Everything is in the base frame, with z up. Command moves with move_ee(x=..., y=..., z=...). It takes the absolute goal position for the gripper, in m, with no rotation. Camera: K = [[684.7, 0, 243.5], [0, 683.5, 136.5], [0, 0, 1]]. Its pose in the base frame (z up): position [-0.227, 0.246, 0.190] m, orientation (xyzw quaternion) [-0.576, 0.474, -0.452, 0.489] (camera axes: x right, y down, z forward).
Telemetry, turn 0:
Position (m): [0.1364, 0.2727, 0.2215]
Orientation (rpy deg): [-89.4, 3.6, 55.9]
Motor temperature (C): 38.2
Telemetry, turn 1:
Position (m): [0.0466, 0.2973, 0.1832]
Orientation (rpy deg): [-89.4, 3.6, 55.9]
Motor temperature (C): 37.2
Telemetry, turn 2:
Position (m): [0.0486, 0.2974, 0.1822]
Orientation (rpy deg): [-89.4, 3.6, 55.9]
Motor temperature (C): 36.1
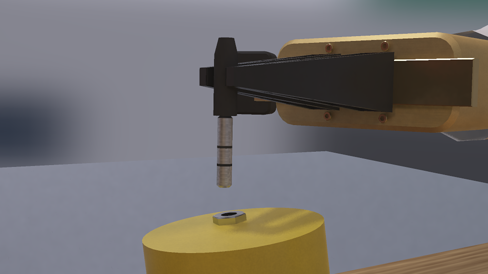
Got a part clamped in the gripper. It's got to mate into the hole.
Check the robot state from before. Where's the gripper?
[0.0486, 0.2974, 0.1822]
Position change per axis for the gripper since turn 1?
[0.0020, 0.0001, -0.0010]
